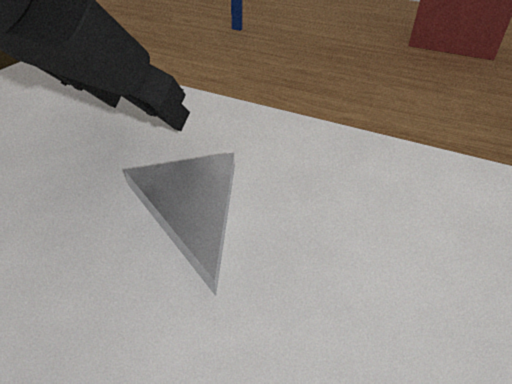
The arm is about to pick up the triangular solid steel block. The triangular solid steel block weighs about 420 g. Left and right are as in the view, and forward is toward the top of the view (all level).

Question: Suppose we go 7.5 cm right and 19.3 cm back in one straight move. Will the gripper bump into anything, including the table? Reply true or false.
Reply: true
